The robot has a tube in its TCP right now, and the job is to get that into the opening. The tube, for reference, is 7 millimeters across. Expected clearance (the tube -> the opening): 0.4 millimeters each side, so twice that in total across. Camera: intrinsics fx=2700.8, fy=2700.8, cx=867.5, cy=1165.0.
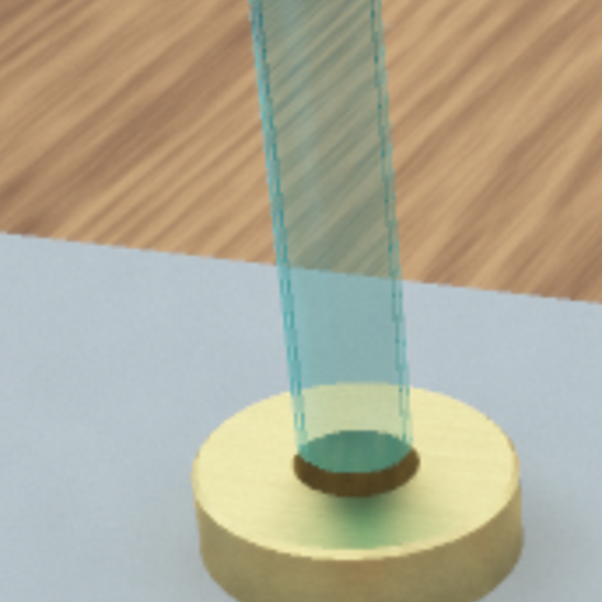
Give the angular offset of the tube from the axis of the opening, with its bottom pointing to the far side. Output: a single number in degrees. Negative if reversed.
0
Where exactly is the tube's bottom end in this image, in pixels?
[354, 442]
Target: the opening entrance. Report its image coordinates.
[356, 463]
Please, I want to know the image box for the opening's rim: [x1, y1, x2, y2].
[292, 429, 419, 497]
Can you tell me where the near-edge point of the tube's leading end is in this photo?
[357, 473]
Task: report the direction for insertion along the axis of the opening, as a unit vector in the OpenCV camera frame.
[-0.05, 0.70, 0.71]
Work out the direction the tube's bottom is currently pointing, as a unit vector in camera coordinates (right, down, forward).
[-0.06, 0.70, 0.72]
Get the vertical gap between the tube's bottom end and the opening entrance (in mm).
1 mm
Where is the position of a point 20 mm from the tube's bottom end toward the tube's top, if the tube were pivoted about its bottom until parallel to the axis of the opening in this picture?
[325, 122]
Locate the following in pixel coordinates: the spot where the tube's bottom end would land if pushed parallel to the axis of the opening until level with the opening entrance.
[356, 463]
